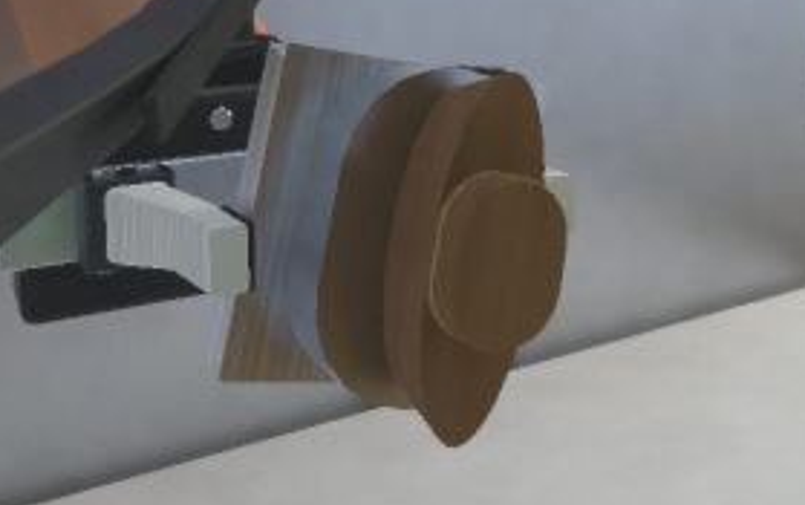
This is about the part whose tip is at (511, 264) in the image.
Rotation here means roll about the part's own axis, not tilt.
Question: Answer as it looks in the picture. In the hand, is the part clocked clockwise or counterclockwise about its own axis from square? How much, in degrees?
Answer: clockwise, 13.5°
